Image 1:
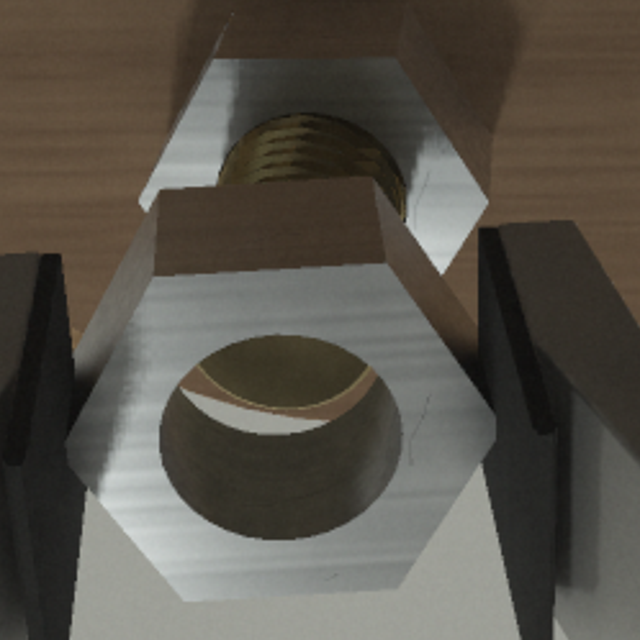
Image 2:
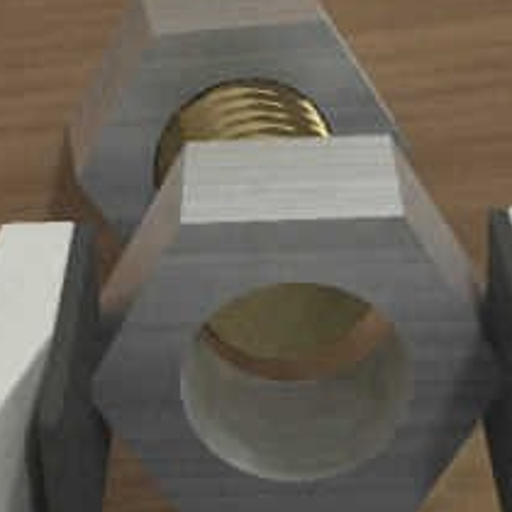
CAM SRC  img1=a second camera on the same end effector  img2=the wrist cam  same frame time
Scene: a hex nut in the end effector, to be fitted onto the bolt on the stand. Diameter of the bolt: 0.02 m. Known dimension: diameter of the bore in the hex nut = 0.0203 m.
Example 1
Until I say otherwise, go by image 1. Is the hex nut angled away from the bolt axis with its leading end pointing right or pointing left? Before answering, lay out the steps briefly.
Leading end at [275, 340]
10 mm back along its center line: [278, 397]
If it were straight, that would be at [261, 397]
The difference has a component of 16.8 px right
At about 11.59 px/mm, that's 16.8 / 11.59 = 1.4 mm
Its tail end leans asin(1.4 / 10) = 8° that way, so its leading end points left
=> left
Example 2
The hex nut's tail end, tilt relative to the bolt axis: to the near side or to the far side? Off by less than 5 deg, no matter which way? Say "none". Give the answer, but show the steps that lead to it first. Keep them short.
If it were straight, the hex nut would be seen about 31° from end-on
It's seen about 29° from end-on
Its tail end leans 31 - 29 = 2° to the near side, so its leading end points to the far side
=> none
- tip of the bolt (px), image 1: [279, 325]
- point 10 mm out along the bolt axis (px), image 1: [265, 380]
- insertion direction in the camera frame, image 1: [0.14, -0.47, 0.87]
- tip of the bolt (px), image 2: [287, 276]
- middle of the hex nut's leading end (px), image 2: [292, 290]
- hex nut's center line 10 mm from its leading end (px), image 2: [294, 343]
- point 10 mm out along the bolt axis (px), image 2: [305, 327]
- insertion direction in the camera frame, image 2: [-0.16, -0.45, 0.88]
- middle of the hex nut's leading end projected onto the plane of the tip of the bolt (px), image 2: [287, 276]
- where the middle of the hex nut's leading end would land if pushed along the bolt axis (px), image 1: [279, 325]
